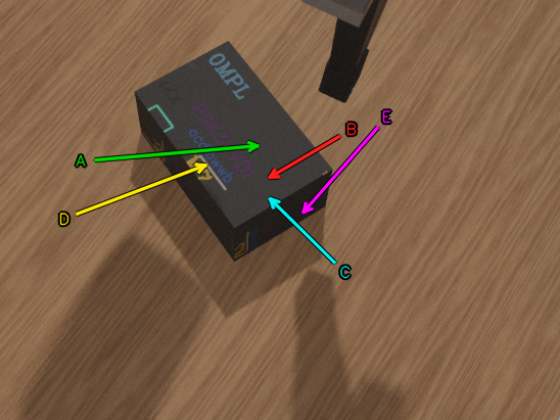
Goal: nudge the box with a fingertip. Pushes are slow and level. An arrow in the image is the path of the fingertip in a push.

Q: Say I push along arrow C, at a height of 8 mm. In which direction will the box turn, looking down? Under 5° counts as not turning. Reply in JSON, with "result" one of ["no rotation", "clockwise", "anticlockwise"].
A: {"result": "no rotation"}
